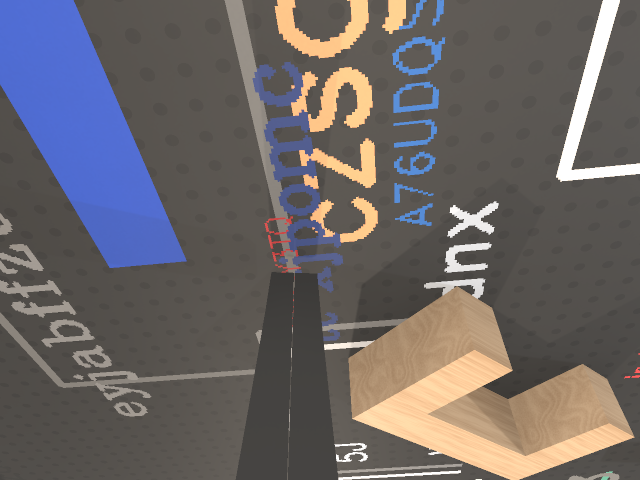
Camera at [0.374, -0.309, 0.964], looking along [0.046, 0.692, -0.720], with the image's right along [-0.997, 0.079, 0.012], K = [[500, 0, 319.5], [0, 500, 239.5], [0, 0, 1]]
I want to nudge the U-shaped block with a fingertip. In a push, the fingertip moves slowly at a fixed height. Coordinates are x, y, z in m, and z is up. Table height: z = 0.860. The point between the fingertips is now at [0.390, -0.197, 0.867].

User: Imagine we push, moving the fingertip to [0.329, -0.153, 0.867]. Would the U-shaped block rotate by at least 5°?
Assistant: Yes

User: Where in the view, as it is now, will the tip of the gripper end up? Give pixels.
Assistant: [480, 359]

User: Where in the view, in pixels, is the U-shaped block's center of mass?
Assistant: [476, 403]

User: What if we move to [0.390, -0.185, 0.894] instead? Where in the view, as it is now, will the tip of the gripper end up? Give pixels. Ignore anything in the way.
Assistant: [296, 390]
